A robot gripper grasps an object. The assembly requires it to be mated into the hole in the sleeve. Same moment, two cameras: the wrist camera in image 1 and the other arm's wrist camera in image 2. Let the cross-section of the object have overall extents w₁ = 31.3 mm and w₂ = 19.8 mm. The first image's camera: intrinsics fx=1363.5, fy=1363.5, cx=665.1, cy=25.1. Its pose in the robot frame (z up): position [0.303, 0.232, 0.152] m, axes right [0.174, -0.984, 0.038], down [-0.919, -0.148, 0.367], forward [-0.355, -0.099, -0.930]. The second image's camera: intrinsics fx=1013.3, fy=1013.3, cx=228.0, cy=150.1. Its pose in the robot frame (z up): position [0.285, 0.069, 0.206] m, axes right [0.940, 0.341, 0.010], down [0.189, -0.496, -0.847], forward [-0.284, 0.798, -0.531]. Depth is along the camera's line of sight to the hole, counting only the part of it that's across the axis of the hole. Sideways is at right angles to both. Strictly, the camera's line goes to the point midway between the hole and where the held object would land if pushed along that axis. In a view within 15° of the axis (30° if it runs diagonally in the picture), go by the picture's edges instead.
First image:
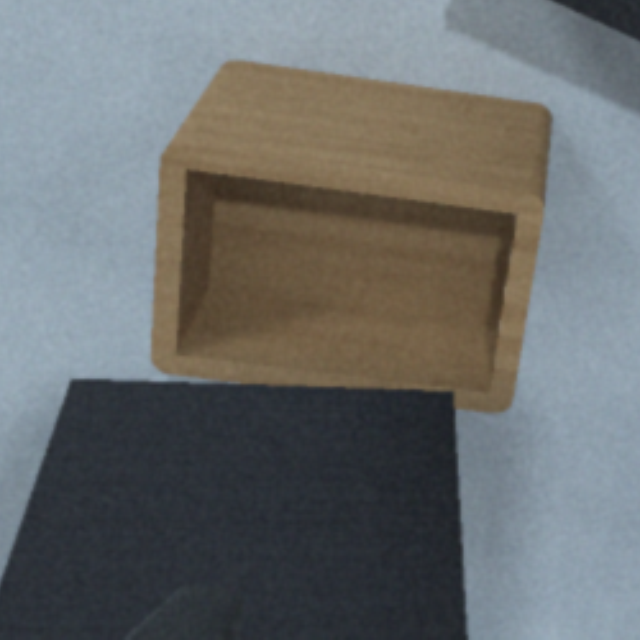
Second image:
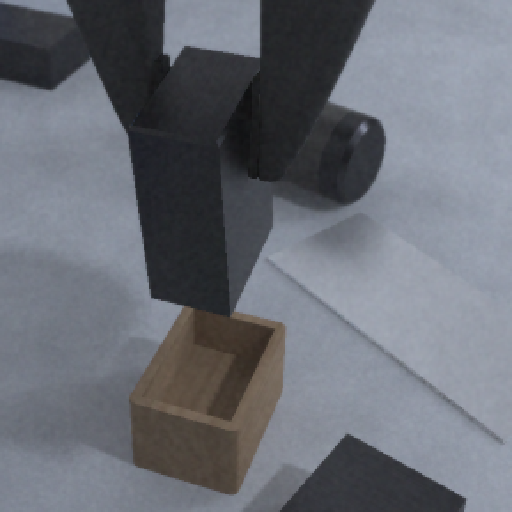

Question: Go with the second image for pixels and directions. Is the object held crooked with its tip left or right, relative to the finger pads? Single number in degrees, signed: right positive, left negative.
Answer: 1
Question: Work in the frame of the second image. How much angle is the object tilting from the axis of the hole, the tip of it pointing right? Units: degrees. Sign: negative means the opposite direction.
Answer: 3
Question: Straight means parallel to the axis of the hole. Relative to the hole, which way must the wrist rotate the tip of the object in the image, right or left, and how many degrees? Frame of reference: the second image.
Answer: Left, 3 degrees
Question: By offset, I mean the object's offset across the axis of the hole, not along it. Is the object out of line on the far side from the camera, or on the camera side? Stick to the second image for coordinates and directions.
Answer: On the far side from the camera, 1.6 mm.
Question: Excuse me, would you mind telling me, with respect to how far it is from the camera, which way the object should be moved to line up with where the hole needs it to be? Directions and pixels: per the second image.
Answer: Nearer the camera
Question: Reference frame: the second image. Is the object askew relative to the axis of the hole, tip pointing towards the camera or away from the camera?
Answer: away
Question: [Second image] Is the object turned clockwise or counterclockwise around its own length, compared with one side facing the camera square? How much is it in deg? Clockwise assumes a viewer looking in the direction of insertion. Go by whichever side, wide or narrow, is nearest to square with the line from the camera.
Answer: 24 degrees clockwise
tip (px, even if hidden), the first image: x=261, y=470
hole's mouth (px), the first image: x=344, y=285
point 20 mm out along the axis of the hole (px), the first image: x=306, y=399
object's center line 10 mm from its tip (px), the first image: x=250, y=555
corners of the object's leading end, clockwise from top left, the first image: x=83, y=380, x=443, y=392, x=420, y=551, x=79, y=549
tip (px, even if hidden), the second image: x=214, y=262
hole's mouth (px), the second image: x=211, y=361
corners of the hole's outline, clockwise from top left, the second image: x=193, y=308, x=275, y=328, x=230, y=421, x=141, y=396
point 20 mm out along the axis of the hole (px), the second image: x=211, y=300
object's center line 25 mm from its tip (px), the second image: x=207, y=185
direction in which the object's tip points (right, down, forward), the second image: [0.05, 0.77, 0.64]
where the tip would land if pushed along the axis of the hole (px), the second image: x=213, y=356
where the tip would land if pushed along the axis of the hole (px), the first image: x=328, y=282
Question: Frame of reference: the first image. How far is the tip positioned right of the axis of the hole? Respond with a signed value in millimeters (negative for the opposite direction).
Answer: -1.7
